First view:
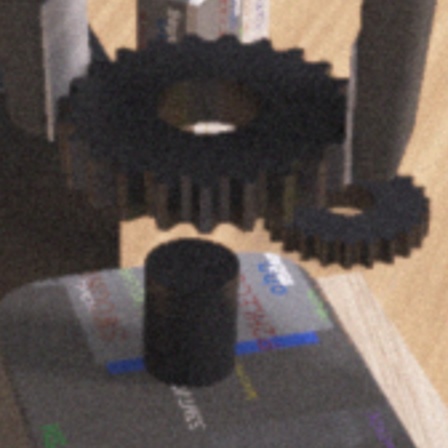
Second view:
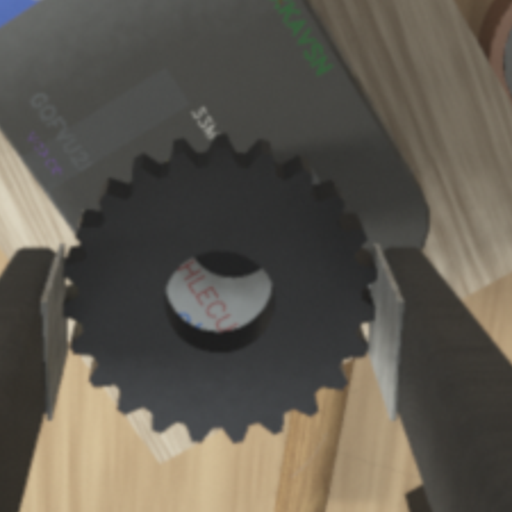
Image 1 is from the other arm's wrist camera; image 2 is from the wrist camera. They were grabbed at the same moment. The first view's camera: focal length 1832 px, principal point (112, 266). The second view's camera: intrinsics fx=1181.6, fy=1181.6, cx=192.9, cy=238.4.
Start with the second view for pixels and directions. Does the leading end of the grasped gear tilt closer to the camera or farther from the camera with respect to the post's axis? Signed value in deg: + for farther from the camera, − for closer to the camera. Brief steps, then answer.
If it were straight, the grasped gear would be seen about 23° from end-on
It's seen about 21° from end-on
Its rear end leans 23 - 21 = 2° closer to the camera, so its leading end points farther from the camera
So: +2
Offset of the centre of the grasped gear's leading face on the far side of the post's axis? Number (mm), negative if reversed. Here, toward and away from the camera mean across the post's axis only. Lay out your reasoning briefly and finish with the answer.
The second view: leading end at (218, 282), post at (232, 235)
The first view: leading end at (207, 150), post at (191, 263)
Let g be the gap along the axis, d the offset away from the second view's camera, and s the offset to the right in the second view
s ≈ -2.0 mm
In the second view it looks 6.2 mm out along the axis: 0.35 g + 0.94 d + 0.01 s = 6.2
In the first view it looks 15.5 mm out along the axis: 0.83 g + 0.54 d + 0.14 s = 15.5
Solving: g = 19.4 mm, d = -0.6 mm
So: -0.6
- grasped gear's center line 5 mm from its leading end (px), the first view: (207, 119)
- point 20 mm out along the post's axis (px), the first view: (195, 142)
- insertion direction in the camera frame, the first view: [0.00, 0.83, 0.56]
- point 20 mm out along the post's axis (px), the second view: (233, 288)
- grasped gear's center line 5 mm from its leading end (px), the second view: (219, 296)
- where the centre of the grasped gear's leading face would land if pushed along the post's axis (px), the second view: (219, 231)
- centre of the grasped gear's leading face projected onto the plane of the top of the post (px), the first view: (204, 268)
